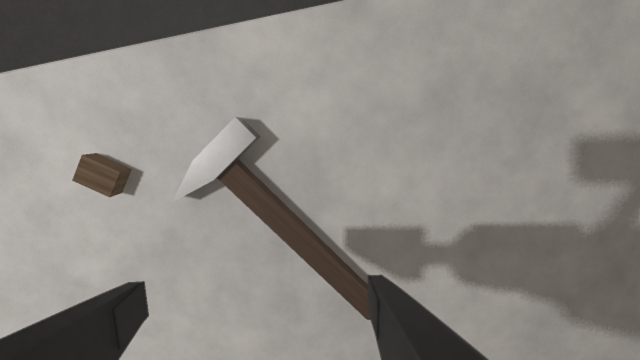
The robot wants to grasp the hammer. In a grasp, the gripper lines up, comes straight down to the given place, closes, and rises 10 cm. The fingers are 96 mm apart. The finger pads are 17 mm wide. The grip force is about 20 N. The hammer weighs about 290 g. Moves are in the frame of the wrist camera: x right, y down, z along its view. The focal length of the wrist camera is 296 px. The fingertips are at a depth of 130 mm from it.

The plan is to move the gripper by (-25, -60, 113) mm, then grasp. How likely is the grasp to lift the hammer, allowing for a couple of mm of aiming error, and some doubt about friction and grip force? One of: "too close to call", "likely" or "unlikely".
unlikely
